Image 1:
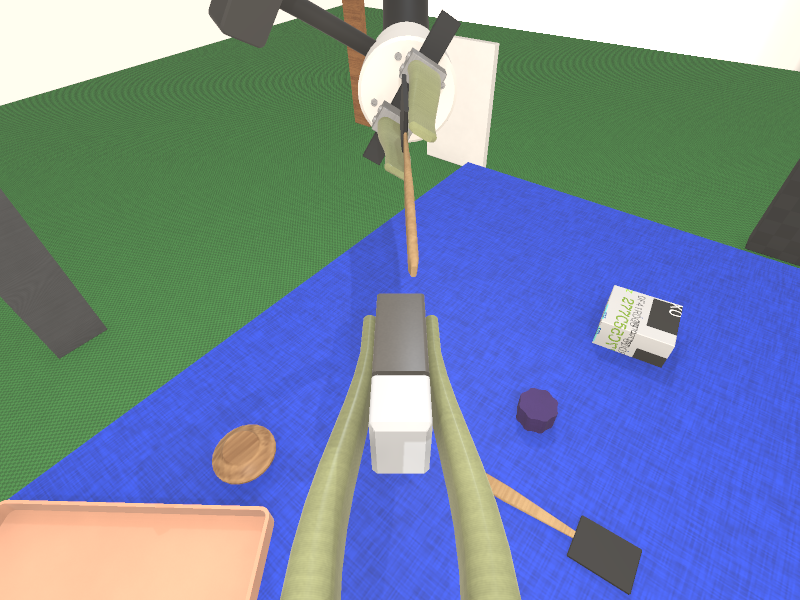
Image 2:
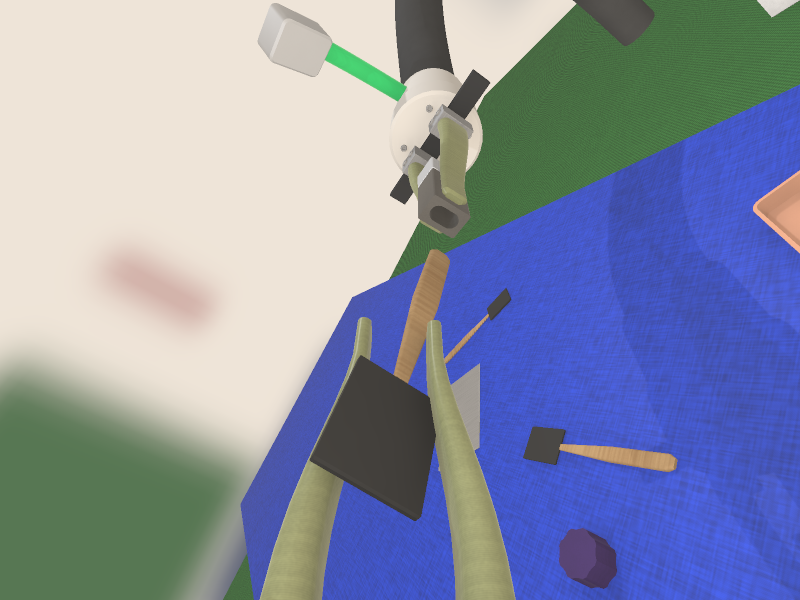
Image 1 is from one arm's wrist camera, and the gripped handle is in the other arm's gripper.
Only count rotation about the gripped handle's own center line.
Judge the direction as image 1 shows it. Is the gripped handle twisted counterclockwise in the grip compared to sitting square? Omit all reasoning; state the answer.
Yes
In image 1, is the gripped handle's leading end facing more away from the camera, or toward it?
Toward
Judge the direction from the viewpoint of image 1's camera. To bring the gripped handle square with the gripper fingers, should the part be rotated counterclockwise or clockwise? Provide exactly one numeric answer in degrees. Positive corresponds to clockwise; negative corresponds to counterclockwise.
29
